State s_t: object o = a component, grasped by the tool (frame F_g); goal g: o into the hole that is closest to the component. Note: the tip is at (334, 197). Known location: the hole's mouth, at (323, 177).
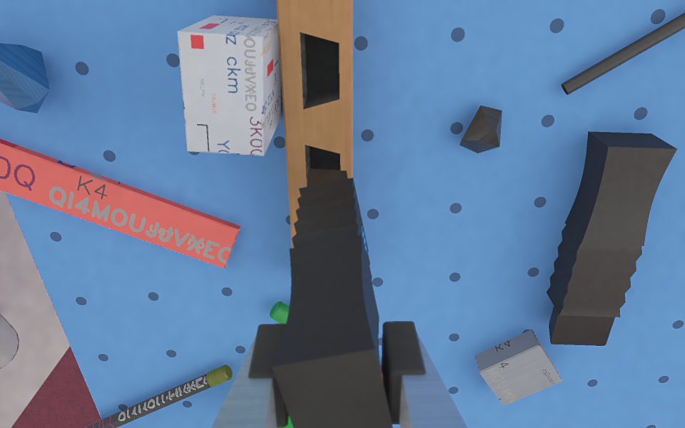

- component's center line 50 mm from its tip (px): (335, 265)
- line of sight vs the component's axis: 24°
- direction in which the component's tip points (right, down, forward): [-0.02, -0.44, 0.90]
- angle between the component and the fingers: 0°
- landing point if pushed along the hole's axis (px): (335, 181)
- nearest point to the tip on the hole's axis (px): (321, 193)

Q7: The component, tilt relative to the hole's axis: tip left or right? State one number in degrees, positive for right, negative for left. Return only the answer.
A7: -2

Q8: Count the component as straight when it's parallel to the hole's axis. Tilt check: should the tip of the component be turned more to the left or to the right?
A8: right

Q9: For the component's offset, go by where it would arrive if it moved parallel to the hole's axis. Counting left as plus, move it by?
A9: 5.1 mm

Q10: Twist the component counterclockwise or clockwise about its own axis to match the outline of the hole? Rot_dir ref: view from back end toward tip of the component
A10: clockwise

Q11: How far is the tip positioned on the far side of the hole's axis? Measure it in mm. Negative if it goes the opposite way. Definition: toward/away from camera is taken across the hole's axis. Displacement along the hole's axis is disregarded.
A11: 1.2

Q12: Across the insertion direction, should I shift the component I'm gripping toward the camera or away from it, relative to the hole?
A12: I should shift it toward the camera.

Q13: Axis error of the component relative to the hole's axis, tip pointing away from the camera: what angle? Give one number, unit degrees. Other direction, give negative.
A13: 1

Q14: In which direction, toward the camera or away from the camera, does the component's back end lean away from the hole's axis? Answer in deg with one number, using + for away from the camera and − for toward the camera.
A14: -1
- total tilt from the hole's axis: 3°
